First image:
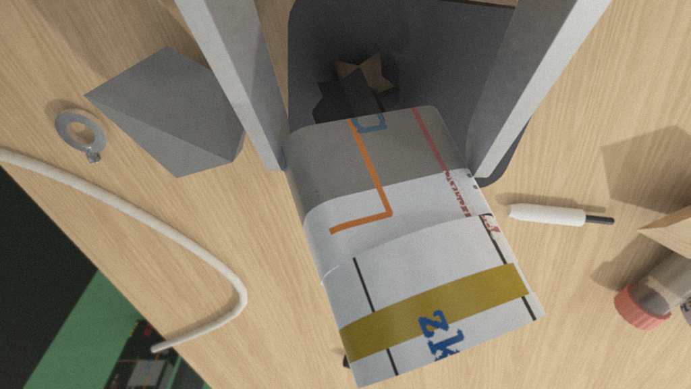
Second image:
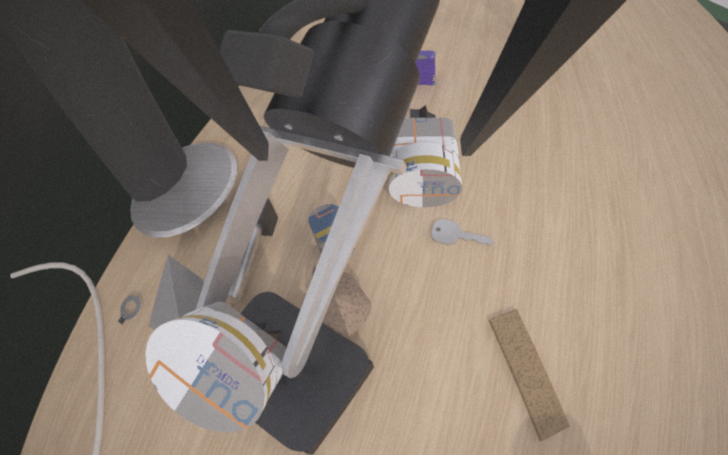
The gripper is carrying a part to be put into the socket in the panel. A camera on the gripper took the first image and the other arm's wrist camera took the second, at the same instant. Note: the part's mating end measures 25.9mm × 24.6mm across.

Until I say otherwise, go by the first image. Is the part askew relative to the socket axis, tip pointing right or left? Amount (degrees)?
24° left
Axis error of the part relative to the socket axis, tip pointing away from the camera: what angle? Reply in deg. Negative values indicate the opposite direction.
-23
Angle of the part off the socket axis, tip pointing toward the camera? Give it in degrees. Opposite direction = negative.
23
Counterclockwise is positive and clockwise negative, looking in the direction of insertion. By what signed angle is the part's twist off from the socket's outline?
-3°
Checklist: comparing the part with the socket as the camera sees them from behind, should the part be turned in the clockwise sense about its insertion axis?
No
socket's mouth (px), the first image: [362, 85]
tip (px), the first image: [341, 92]
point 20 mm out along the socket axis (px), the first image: [360, 112]
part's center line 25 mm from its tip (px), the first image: [365, 147]
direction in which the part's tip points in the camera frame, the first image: [-0.33, -0.86, 0.38]
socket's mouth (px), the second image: [263, 342]
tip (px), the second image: [251, 333]
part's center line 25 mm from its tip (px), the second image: [242, 342]
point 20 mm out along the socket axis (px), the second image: [252, 332]
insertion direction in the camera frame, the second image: [0.11, 0.57, 0.81]
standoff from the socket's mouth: 6.7 mm
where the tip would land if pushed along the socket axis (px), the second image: [255, 337]
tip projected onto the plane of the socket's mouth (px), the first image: [342, 84]
